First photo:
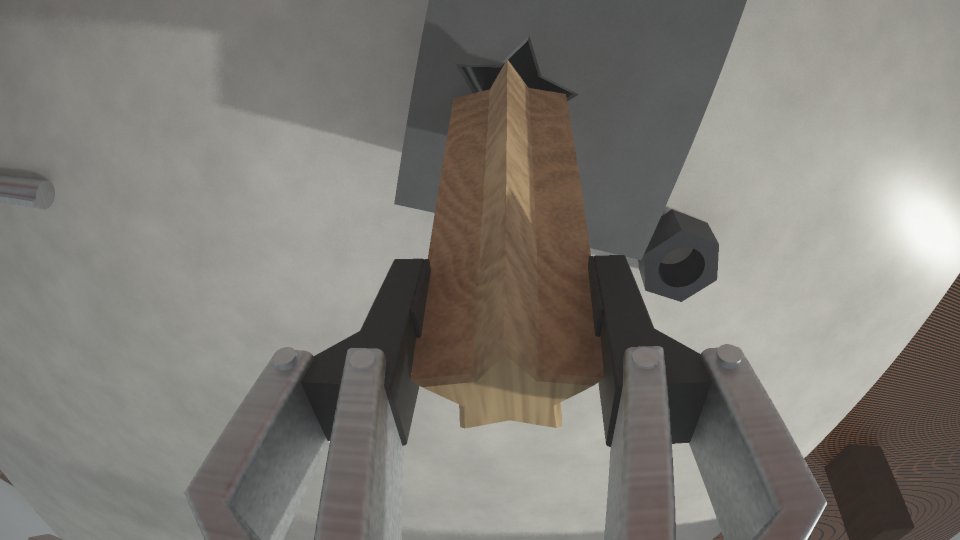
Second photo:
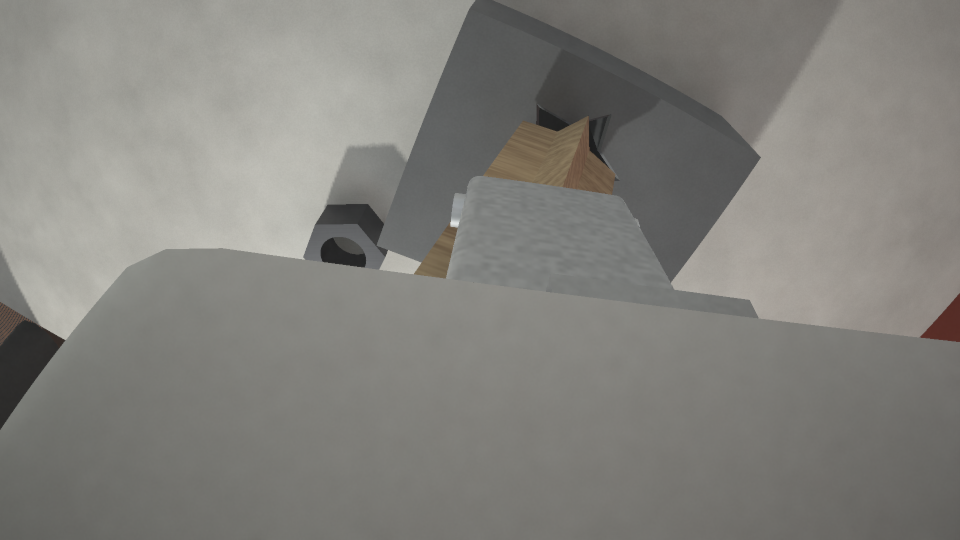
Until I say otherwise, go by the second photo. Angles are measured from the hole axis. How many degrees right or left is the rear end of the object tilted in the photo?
12.2° left.
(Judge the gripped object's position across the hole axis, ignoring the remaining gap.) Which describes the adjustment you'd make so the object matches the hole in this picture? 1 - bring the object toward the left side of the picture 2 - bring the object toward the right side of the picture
2
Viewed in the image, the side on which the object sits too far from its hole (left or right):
Left
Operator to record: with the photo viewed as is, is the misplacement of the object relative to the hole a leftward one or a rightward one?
Leftward
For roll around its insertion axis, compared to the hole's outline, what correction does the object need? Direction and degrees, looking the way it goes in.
Clockwise 16.3°
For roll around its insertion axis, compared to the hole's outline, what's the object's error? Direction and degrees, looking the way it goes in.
Counterclockwise 16.3°
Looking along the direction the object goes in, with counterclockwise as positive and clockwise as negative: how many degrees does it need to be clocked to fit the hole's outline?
-16.3°
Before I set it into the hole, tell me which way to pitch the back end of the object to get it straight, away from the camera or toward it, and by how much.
Away from the camera by 4.0°
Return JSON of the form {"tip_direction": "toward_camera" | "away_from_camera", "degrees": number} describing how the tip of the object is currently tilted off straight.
{"tip_direction": "away_from_camera", "degrees": 4.0}
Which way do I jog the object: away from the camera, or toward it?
away
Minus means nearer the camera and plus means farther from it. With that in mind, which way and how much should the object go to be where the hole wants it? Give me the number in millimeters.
+1.7 mm
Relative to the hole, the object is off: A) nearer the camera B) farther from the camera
A
